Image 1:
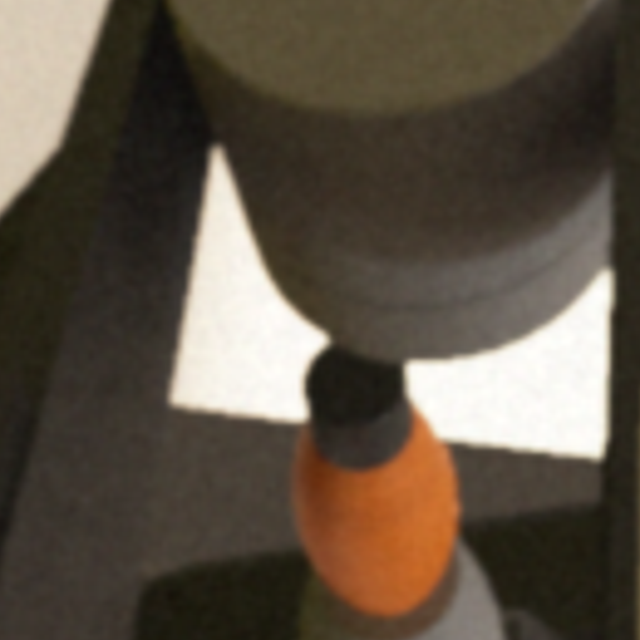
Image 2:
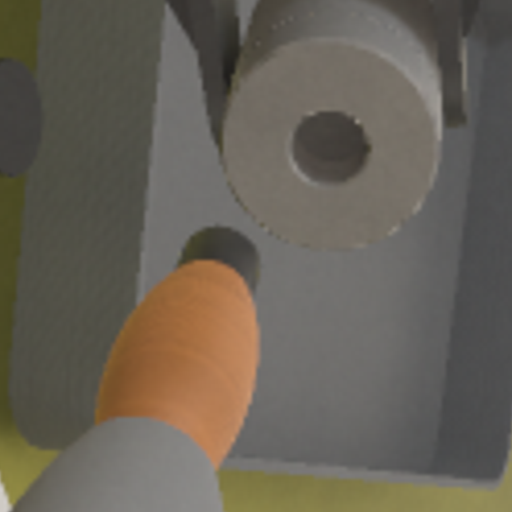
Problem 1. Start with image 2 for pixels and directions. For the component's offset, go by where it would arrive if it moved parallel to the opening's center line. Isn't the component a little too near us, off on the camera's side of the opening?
No
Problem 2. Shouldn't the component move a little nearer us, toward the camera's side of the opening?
Yes
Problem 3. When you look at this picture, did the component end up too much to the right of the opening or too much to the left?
left
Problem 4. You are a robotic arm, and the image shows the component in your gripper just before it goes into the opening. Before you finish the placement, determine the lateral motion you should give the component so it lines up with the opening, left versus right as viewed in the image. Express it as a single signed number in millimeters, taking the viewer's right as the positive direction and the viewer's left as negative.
+7.0 mm
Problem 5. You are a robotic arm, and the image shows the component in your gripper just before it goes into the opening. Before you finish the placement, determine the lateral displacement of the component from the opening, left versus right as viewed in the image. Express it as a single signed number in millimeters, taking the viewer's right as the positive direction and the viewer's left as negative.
-7.0 mm
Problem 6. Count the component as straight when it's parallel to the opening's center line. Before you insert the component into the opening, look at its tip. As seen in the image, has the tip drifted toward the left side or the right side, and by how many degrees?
The right side, 3 degrees
